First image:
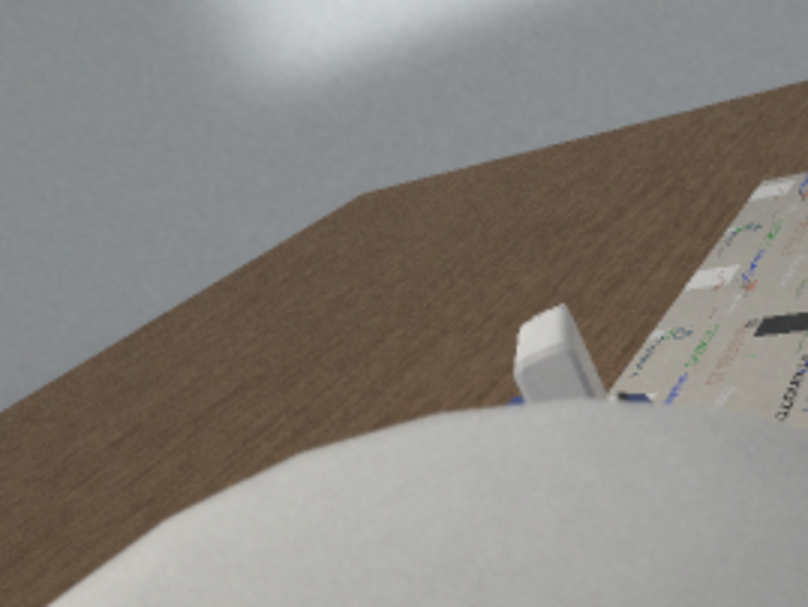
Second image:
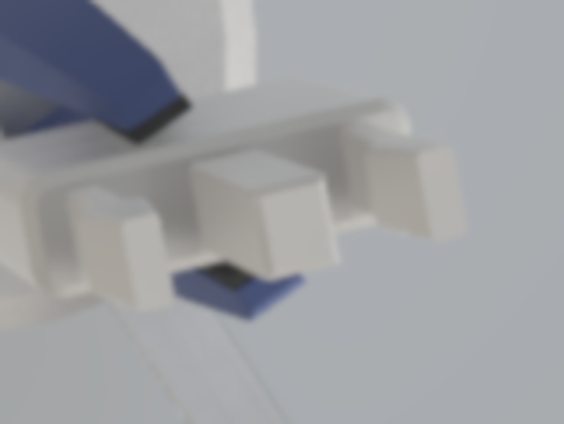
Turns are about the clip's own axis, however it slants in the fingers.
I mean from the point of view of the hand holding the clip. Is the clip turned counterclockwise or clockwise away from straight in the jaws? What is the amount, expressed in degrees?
Counterclockwise, 23°
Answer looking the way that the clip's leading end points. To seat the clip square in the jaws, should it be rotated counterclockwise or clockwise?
Clockwise
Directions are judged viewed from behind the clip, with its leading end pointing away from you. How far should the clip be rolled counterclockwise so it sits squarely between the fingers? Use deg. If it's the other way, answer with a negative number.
-23
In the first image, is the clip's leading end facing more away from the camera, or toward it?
Away
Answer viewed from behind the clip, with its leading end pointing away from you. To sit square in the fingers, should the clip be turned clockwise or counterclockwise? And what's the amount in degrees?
Clockwise, 23°
